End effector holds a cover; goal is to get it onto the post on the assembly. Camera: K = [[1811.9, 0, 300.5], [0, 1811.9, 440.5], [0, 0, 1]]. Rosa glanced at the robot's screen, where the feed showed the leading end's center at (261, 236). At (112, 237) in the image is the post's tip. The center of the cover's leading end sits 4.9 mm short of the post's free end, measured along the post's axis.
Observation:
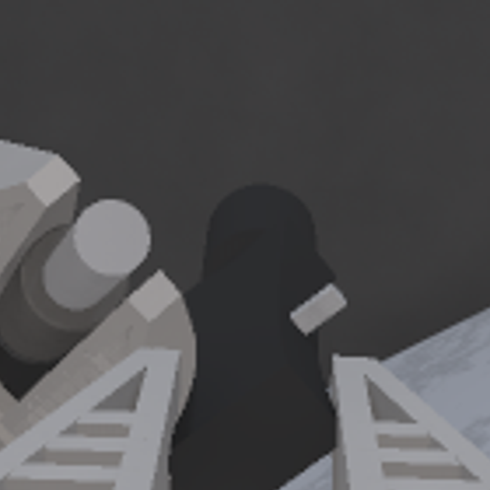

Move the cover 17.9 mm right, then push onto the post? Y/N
No. That move goes the wrong way. Swing the cover's back end 12.1° right and 26.0° up in the image, pivoting on its leading end. Shift the cover 17.9 mm left. Then push it straight on.
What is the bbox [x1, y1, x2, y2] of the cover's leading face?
[207, 183, 315, 287]
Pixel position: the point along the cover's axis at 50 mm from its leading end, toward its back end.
(255, 384)
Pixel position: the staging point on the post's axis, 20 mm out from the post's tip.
(137, 210)
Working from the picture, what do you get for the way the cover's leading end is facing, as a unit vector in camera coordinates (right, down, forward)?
[-0.01, -0.40, 0.92]
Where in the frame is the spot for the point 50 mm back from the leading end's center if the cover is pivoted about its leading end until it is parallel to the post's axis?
(375, 156)
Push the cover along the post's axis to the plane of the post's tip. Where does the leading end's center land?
(253, 242)
